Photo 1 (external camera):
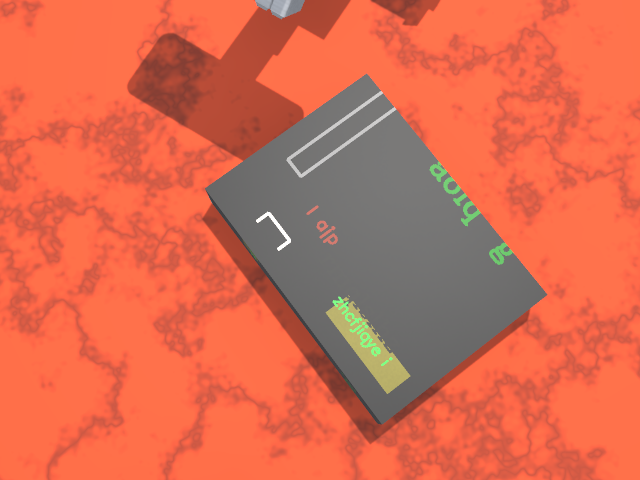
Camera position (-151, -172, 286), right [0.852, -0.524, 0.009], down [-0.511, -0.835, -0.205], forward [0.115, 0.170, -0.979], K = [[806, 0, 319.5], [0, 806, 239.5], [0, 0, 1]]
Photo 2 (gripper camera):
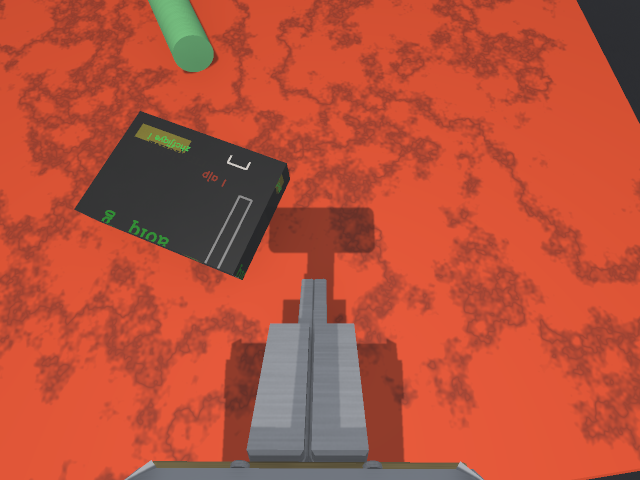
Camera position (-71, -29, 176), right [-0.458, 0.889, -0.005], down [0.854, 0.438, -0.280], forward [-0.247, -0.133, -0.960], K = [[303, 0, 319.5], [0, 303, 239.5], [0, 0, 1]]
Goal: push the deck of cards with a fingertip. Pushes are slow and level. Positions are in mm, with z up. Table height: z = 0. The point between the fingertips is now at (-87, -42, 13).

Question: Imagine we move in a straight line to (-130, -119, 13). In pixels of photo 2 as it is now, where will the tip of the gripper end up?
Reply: (234, 166)

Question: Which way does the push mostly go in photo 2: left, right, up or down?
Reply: up

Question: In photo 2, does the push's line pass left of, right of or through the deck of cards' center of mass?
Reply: Right of it

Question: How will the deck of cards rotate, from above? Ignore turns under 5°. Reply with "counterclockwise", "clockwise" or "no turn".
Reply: counterclockwise

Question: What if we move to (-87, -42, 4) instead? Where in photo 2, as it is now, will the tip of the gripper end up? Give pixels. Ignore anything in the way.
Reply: (314, 291)
